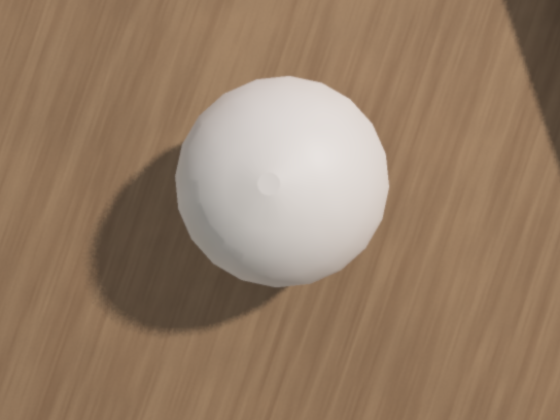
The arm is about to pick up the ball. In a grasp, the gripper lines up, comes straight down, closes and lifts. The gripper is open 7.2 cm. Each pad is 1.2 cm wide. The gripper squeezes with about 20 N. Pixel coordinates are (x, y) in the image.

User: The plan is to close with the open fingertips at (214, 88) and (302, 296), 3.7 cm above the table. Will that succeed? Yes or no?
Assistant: Yes
